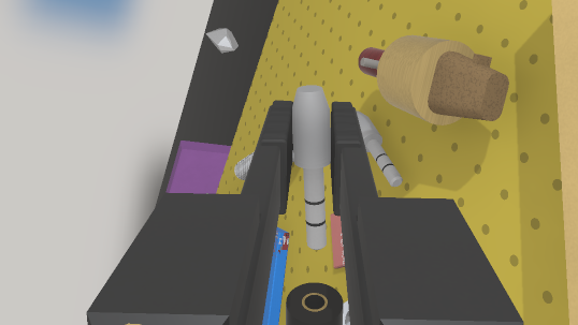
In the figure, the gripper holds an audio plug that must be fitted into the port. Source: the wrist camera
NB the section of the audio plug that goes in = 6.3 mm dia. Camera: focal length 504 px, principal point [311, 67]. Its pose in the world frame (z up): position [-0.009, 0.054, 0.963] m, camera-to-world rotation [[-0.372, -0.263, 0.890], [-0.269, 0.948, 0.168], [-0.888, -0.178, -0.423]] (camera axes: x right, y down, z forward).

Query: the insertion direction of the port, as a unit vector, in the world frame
[0.00, 0.96, -0.27]

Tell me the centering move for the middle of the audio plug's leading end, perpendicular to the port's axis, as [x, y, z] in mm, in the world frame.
[-0.9, 0.2, 0.7]

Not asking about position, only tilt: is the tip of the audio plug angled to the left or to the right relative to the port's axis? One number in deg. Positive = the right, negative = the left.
3

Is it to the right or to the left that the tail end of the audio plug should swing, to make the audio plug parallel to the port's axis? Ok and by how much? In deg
right, 3°

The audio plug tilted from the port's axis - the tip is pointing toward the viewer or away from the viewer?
toward

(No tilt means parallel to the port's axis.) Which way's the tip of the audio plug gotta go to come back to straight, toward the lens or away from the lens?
Away

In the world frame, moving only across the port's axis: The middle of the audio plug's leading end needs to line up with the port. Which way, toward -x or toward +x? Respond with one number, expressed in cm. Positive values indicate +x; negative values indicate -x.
-0.09

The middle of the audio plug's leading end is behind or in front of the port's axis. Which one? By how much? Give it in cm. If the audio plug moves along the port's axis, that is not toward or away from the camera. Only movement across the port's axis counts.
behind, 0.11 cm

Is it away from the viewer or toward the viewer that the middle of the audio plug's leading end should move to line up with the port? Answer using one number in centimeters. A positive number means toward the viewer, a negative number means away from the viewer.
0.11

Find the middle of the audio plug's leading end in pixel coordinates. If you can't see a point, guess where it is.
[316, 246]

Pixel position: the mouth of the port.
[314, 302]

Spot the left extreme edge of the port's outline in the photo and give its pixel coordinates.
[304, 301]

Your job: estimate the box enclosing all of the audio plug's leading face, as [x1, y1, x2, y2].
[310, 242, 323, 250]

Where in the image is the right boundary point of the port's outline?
[324, 302]

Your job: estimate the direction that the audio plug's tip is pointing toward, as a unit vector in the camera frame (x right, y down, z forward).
[0.04, 0.97, 0.24]

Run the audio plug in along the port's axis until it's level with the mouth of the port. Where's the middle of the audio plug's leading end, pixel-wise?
[315, 299]

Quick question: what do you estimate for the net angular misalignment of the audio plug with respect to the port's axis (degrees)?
4°
